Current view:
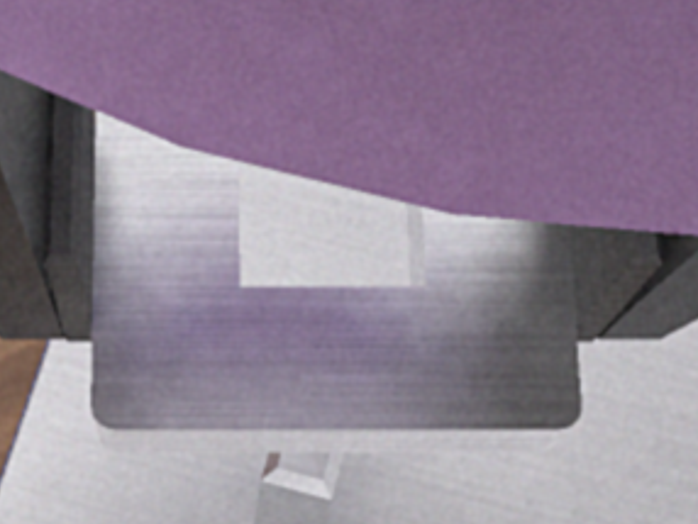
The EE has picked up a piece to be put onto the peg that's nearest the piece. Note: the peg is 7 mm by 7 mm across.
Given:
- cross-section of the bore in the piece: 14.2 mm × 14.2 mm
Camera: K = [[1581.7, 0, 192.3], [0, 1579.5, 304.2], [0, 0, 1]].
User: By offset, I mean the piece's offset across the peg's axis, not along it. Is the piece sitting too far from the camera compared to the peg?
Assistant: Yes

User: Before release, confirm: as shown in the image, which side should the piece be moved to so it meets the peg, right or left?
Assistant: Right

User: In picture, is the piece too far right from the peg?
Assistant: No

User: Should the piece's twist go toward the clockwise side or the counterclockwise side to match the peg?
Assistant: clockwise

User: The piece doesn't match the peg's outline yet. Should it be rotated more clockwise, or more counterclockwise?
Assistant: It should be rotated more clockwise.

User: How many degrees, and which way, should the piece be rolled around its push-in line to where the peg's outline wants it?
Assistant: 16.0° clockwise.

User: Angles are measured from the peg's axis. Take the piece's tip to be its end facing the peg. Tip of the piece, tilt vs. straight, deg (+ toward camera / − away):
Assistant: -5.7°

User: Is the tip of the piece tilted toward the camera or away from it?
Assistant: away
